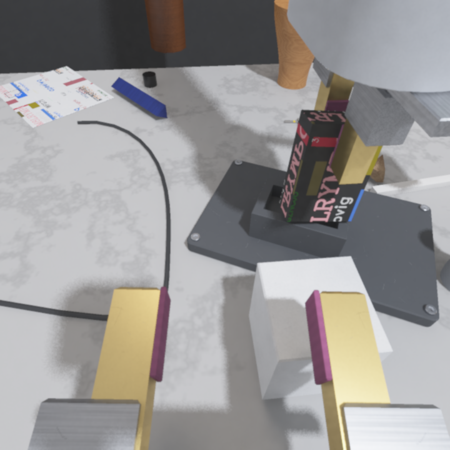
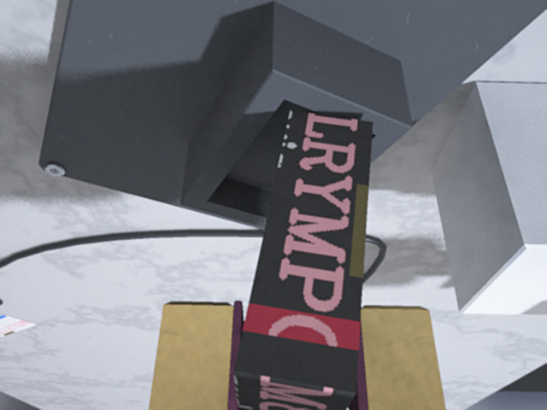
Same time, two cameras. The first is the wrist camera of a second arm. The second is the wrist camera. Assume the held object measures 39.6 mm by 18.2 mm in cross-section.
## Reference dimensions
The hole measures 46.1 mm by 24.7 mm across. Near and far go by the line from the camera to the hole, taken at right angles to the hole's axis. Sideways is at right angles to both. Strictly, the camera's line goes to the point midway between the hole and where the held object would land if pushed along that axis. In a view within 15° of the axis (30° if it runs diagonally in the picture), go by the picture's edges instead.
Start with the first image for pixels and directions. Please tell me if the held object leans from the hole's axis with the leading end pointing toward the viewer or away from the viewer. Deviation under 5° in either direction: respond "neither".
toward
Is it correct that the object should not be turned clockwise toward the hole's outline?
No
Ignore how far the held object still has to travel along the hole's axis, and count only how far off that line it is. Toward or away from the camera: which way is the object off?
Toward the camera
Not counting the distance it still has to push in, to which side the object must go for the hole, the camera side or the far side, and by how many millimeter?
To the far side, 6.9 mm.
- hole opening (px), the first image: (303, 205)
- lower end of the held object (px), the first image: (314, 212)
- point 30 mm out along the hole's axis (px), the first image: (314, 167)
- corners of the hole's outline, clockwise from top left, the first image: (273, 184), (342, 202), (337, 229), (263, 208)
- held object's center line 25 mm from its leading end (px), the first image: (325, 176)
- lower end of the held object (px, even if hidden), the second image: (321, 174)
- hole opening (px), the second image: (283, 171)
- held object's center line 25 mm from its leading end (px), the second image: (309, 258)
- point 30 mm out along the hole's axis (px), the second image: (283, 278)
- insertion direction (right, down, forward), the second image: [0.01, -0.84, 0.54]
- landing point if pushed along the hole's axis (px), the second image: (321, 164)
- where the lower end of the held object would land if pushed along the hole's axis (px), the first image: (313, 216)
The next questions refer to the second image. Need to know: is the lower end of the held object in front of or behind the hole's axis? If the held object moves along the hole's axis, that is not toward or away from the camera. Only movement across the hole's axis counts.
in front
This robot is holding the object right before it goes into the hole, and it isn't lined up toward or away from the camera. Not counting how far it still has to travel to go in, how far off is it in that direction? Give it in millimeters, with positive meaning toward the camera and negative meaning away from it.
+2.6 mm
